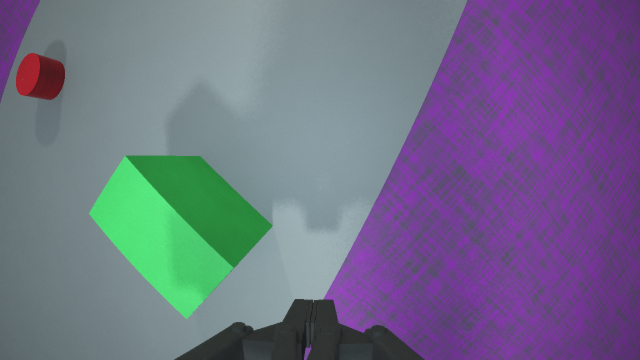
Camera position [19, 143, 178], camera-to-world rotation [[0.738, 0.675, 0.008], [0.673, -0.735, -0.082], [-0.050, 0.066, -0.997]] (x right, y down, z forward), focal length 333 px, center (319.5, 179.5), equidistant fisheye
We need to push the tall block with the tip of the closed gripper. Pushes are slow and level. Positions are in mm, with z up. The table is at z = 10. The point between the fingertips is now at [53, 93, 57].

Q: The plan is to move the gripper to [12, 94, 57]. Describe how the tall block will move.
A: It slides, and turns counterclockwise by about 15° (seen from above).

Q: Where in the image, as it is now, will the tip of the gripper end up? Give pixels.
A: [238, 240]
